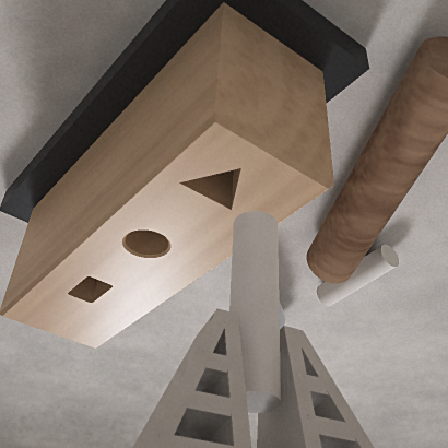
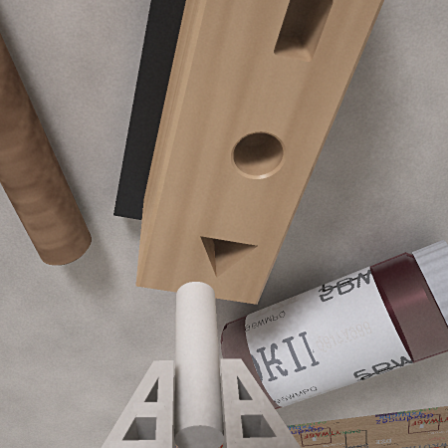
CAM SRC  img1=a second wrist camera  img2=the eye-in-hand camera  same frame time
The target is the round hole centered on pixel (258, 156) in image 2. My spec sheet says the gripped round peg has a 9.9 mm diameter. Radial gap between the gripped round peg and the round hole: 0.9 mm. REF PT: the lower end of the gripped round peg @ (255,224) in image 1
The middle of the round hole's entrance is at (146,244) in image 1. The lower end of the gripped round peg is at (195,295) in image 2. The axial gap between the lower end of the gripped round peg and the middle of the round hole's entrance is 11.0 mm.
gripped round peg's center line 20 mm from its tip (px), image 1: (254,304)
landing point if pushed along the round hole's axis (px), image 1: (255,187)
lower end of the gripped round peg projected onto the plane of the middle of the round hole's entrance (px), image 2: (194,266)
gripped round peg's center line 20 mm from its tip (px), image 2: (197,359)
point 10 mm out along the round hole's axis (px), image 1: (141,276)
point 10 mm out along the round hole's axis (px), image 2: (263,179)
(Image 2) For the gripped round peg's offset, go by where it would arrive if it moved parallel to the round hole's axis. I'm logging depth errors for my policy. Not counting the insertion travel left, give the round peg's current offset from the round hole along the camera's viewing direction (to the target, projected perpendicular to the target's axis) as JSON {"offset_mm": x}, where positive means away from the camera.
{"offset_mm": 33}
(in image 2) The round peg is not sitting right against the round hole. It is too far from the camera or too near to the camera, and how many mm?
Too far from the camera, by 33 mm.
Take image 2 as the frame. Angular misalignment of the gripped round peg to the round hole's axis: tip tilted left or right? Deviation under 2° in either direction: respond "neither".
neither
